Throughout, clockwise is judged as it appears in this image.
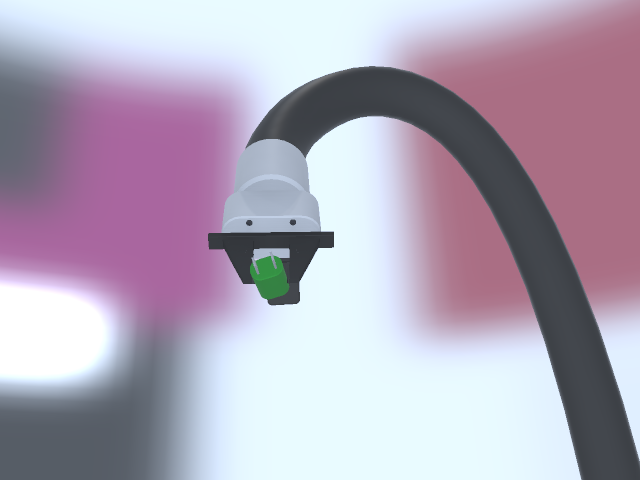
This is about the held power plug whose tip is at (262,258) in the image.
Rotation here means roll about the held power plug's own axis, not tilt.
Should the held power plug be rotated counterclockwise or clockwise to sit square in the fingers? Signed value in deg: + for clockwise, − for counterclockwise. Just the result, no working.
16
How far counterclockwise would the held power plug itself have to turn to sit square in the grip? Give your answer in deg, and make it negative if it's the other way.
-16
